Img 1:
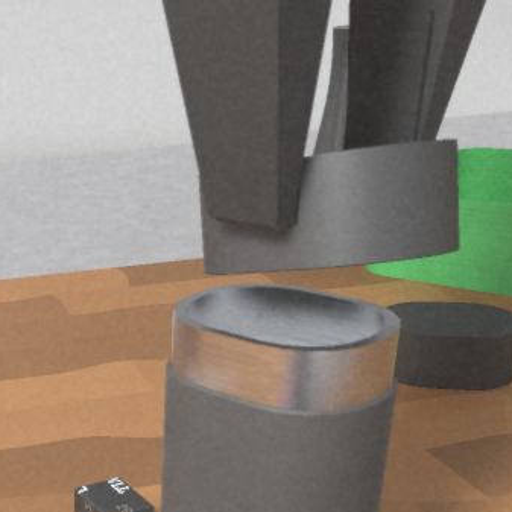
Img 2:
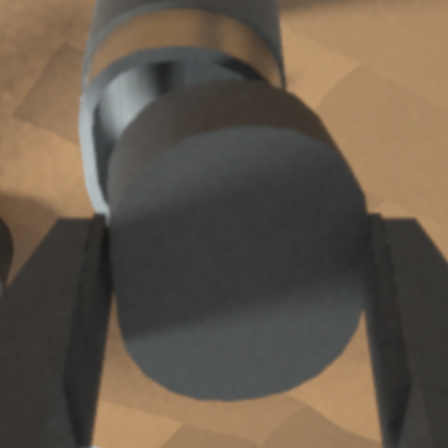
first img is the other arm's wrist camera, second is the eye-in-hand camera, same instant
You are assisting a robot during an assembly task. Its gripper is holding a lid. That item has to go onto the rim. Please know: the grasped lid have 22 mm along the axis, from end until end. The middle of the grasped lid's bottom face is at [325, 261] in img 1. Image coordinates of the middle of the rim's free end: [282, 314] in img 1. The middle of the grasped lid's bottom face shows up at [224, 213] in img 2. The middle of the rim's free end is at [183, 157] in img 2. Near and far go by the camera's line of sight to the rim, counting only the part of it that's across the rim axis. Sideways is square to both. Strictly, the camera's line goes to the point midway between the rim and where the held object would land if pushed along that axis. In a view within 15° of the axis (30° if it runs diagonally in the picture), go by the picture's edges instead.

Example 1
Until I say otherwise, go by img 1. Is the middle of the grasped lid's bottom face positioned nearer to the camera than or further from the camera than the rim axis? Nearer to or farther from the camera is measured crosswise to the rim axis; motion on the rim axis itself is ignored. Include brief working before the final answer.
Img 1: leading end at [325, 261], rim at [282, 314]
Img 2: leading end at [224, 213], rim at [183, 157]
Let g be the gap along the axis, d the offset away from img 1's camera, and s the offset to the right in img 1
s ≈ 7.6 mm
In img 1 it looks 11.3 mm out along the axis: 0.94 g + 0.33 d - 0.01 s = 11.3
In img 2 it looks 7.8 mm across the axis (right is positive): 0.82 d + 0.57 s = 7.8
Solving: g = 10.6 mm, d = 4.2 mm
=> further
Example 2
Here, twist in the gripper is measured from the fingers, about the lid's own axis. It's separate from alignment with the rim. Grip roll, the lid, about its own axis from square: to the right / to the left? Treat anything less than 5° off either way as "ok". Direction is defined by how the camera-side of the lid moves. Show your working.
Across its leading end, its midline runs from [225, 268] to [446, 253]
Square in the fingers, that would run from [226, 268] to [444, 254]
So it's rolled about 1° to the right
=> ok
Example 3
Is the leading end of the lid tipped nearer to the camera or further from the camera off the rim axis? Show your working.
If it were straight, the lid would be seen about 74° from end-on
It's seen about 87° from end-on
Its back end leans 87 - 74 = 13° further from the camera, so its leading end points nearer to the camera
=> nearer
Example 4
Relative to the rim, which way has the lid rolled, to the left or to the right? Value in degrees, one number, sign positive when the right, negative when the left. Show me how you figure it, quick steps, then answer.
Across its leading end, its midline runs from [225, 268] to [446, 253]
Matched to the rim, that would run from [226, 268] to [444, 254]
So it's rolled about 1° to the right
=> 1
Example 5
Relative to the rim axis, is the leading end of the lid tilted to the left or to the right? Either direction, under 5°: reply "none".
right
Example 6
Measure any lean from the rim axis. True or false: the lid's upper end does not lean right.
true
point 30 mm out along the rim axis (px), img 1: [295, 174]
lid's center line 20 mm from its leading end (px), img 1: [321, 165]
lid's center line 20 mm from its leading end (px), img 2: [241, 270]
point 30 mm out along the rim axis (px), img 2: [177, 273]
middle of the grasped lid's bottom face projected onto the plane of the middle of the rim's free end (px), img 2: [224, 176]
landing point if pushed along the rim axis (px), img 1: [320, 309]
